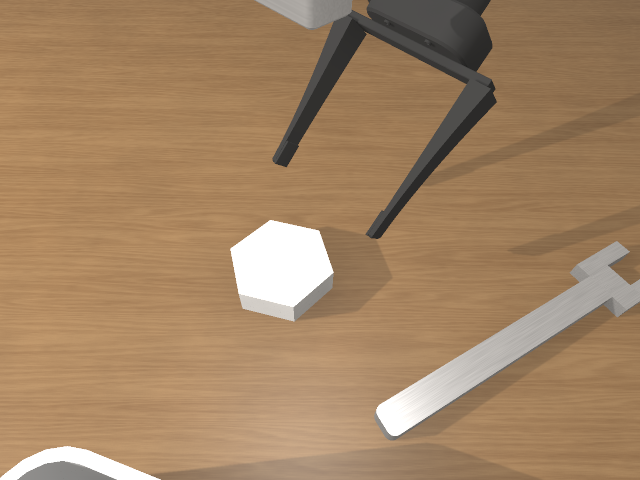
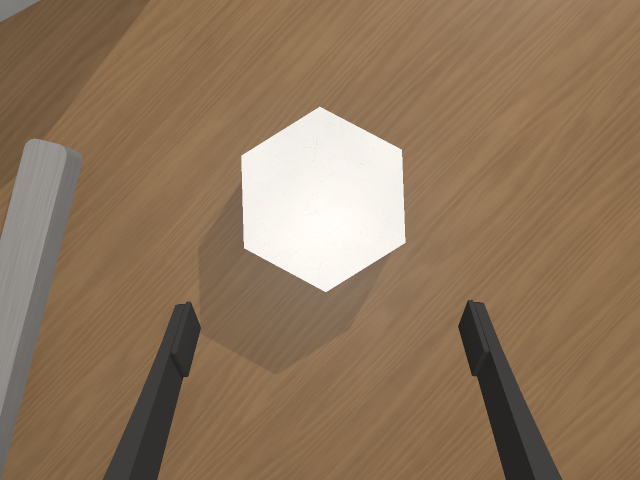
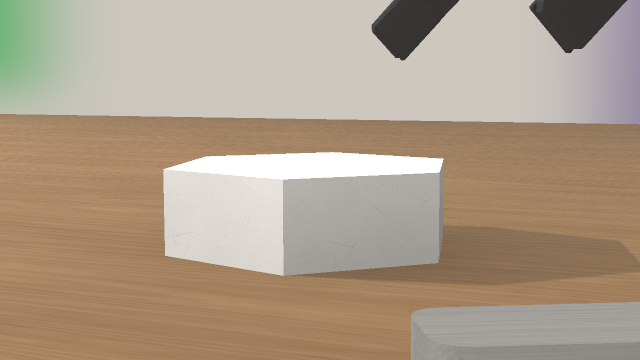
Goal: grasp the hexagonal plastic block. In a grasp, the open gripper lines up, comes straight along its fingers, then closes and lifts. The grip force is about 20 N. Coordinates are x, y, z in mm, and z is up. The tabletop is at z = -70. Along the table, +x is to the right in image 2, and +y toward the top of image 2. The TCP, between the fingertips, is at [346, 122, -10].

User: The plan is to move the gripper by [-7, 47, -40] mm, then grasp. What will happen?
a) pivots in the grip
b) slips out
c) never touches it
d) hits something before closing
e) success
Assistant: e
